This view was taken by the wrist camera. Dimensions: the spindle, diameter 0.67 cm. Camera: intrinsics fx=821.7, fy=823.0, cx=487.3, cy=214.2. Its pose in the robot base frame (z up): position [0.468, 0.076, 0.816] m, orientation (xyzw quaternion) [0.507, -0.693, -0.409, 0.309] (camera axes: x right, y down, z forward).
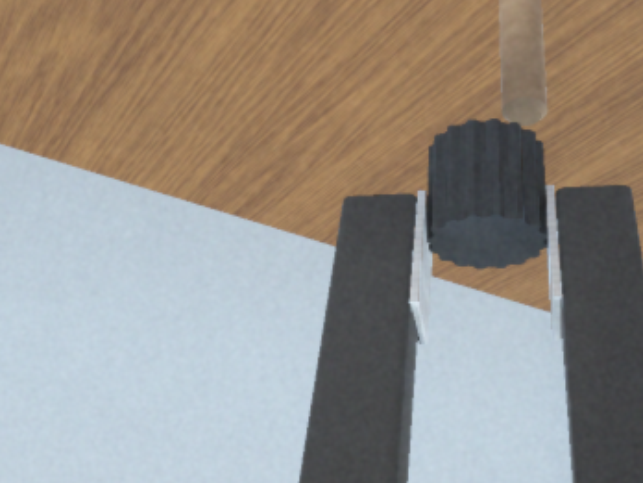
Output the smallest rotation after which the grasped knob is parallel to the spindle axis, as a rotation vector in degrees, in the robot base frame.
[0, 0, 0]

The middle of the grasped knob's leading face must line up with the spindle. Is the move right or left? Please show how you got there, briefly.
Leading end at (486, 151), spindle at (524, 116)
Gap along the axis ≈ 6.9 mm
Pushed straight on, it lands at (485, 110)
Its miss has a component of 39.0 px left
Scale that way ≈ 6.91 px/mm
Offset = 39.0 / 6.91 = 5.6 mm
Final answer: Right

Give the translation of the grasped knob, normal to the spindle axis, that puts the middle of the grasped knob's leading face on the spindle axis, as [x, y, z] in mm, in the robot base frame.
[-3.2, -5.0, 0.0]

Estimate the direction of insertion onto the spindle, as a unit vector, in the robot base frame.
[0.00, 0.00, -1.00]

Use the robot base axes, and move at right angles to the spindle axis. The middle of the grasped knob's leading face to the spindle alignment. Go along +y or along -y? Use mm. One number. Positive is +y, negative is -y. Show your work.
Move right ≈ 5.6 mm, along [-0.26, -0.97, 0.00]
Move to the far side ≈ 1.7 mm, along [-0.97, 0.26, 0.00]
y: 5.6 × -0.97 + 1.7 × 0.26 = -5.0 mm
Final answer: -5.0

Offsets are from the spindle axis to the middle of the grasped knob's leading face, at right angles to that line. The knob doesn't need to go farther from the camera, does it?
Yes, it does.

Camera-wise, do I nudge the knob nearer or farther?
farther

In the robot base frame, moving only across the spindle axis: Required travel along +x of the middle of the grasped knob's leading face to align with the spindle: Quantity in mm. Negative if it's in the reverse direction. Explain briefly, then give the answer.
Move right ≈ 5.6 mm, along [-0.26, -0.97, 0.00]
Move to the far side ≈ 1.7 mm, along [-0.97, 0.26, 0.00]
x: 5.6 × -0.26 + 1.7 × -0.97 = -3.1 mm
Final answer: -3.1

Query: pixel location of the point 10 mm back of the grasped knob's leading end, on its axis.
(487, 214)

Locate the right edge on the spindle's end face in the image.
(541, 115)

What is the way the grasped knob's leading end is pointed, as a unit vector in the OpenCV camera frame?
[-0.01, -0.88, 0.47]

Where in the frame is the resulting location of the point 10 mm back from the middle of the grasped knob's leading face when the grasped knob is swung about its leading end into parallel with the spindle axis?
(487, 214)

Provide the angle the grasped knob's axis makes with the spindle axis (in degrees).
0 deg

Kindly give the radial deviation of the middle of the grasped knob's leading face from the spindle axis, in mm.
5.9 mm
